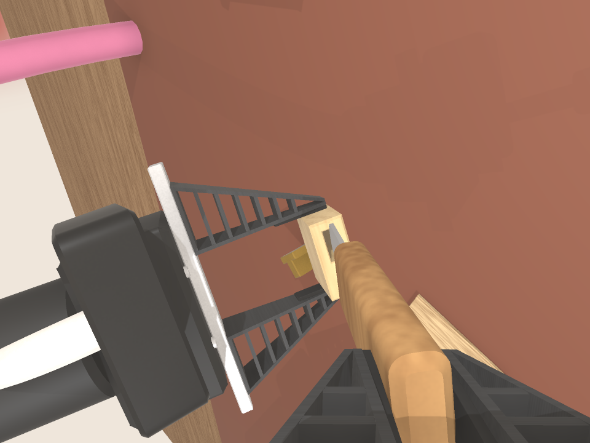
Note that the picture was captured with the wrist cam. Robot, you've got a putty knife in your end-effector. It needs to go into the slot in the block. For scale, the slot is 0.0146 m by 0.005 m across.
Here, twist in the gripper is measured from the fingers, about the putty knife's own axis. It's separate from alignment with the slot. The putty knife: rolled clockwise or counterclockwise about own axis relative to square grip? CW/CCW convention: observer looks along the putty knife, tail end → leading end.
Counterclockwise

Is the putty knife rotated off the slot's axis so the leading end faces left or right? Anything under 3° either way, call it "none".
Right

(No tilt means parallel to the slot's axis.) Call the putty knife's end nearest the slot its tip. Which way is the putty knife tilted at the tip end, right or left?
Right

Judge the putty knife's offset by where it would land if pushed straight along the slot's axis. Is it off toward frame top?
Yes

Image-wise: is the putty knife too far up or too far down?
Too far up

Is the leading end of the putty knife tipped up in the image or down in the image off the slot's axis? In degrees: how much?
0°

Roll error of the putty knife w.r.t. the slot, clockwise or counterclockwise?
Clockwise

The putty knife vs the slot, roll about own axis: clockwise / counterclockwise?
Clockwise

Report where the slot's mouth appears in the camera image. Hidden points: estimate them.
(332, 245)

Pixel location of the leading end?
(330, 232)

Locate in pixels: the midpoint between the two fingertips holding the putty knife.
(399, 367)

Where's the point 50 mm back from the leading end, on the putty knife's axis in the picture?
(350, 270)

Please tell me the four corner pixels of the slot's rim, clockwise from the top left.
(322, 231), (333, 228), (342, 258), (331, 262)

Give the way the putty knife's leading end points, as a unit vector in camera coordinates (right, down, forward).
[-0.04, -0.21, 0.98]

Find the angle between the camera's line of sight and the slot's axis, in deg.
22°

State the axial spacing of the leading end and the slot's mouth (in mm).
5.3 mm

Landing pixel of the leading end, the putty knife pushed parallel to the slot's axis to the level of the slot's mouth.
(327, 229)
